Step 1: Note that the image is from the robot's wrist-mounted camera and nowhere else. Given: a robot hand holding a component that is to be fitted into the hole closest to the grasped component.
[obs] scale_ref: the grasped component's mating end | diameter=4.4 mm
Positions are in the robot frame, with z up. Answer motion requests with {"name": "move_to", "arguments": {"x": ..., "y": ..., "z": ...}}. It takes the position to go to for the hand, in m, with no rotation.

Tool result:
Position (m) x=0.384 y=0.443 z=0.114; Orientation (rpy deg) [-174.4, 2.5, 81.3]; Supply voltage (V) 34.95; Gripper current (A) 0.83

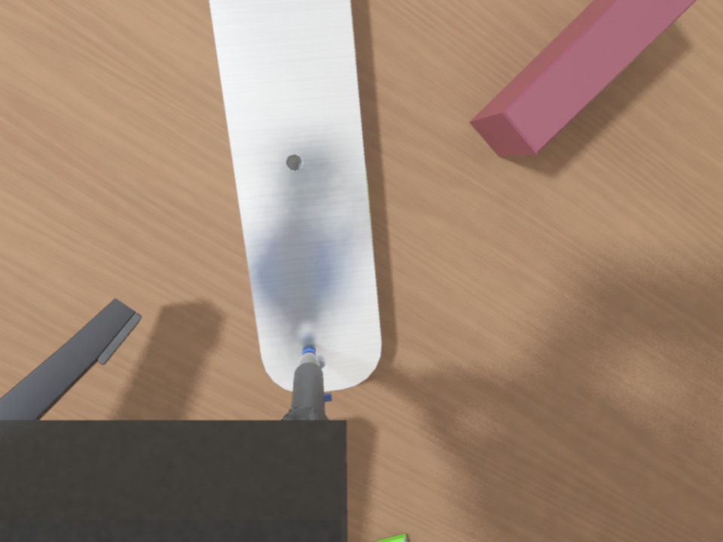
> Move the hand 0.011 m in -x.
{"name": "move_to", "arguments": {"x": 0.373, "y": 0.443, "z": 0.114}}
